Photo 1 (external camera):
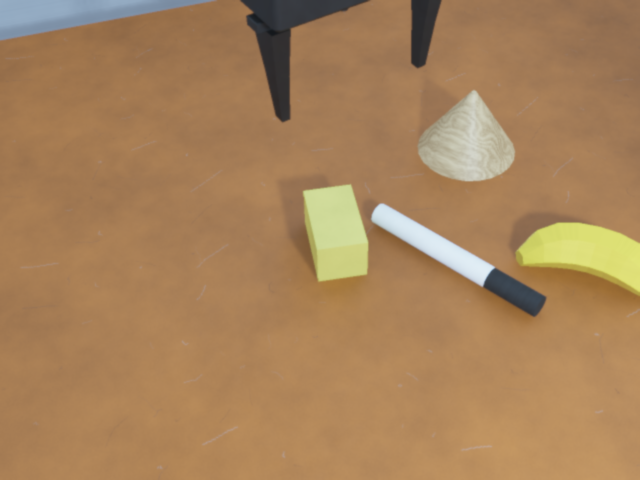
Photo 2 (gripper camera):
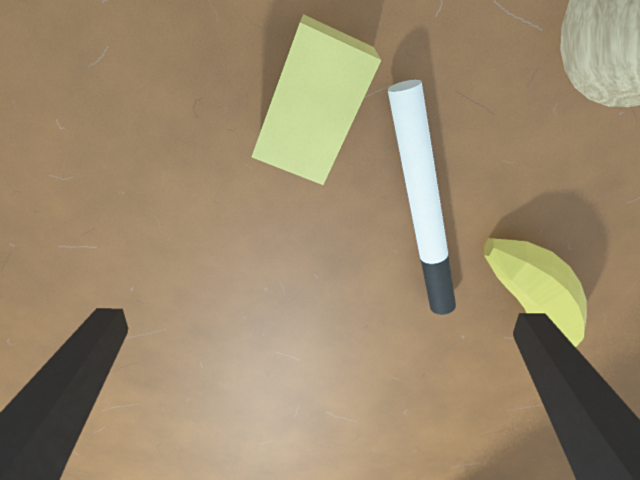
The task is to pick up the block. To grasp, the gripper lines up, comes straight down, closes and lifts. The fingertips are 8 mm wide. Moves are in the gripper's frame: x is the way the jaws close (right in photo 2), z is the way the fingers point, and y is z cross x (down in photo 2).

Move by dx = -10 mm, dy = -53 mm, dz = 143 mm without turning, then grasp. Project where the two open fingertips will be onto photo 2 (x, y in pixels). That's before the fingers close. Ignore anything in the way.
(198, 8) and (404, 10)

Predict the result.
A finger catches its edge, and pushes it aside.

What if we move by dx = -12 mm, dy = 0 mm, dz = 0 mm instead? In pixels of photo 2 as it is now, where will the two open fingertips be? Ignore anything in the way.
(74, 317) and (464, 322)

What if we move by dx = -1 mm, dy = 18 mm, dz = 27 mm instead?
(168, 303) and (466, 307)

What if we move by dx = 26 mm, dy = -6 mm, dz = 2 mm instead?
(235, 293) and (630, 297)

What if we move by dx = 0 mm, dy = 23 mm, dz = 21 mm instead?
(169, 329) and (471, 333)

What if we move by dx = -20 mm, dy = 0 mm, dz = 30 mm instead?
(96, 248) and (409, 251)

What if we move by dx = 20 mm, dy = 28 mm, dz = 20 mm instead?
(237, 345) and (537, 348)

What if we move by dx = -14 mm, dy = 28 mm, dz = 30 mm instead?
(135, 321) and (417, 325)

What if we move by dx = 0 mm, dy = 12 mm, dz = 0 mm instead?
(136, 354) and (504, 359)
